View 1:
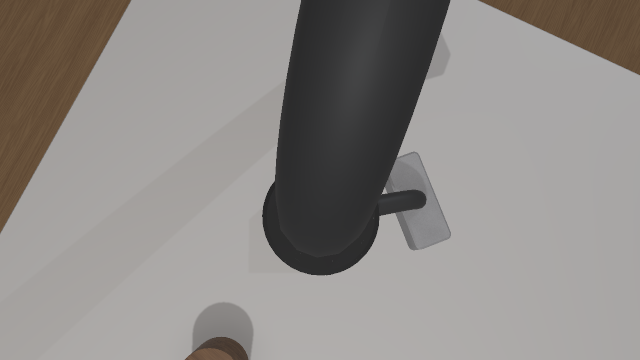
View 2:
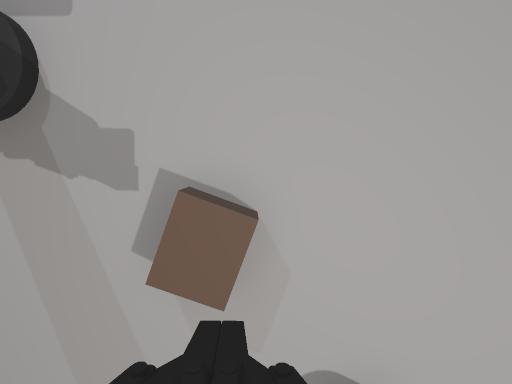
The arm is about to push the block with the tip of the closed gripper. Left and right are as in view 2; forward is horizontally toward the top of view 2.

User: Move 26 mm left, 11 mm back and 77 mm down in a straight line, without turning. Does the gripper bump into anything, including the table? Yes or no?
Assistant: No
